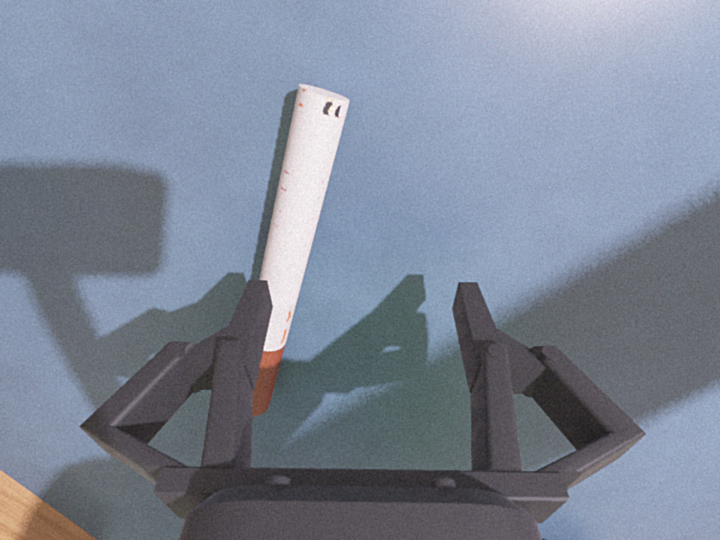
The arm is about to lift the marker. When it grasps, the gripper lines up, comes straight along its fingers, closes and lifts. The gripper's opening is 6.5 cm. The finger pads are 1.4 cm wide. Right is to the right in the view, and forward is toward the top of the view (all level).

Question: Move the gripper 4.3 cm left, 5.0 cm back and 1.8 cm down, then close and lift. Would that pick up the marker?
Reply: Yes.
